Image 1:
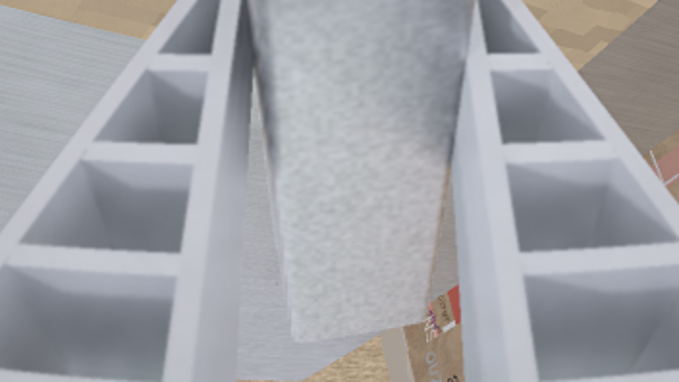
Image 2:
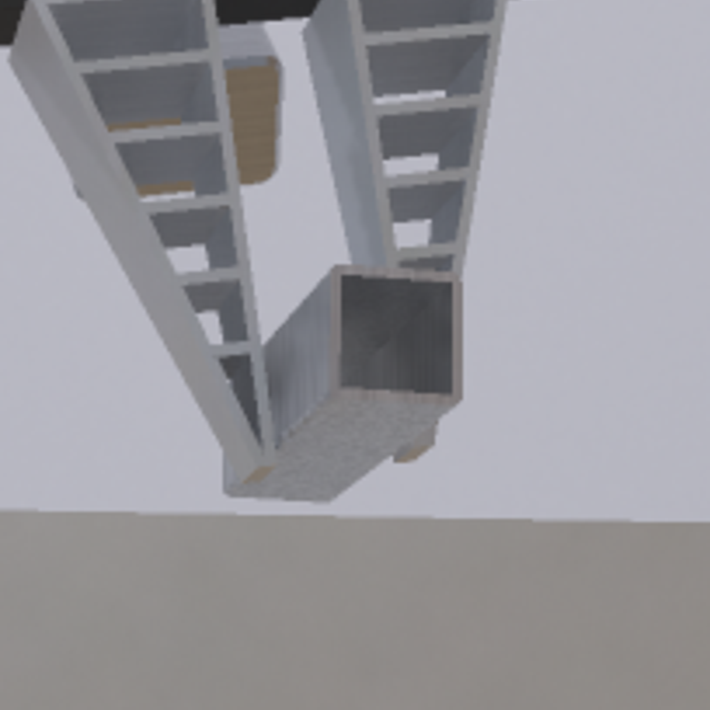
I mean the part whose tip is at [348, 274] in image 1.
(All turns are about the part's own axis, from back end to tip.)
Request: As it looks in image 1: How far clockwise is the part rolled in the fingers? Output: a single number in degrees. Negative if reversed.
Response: -11
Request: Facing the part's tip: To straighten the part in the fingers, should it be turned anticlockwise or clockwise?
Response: Anticlockwise
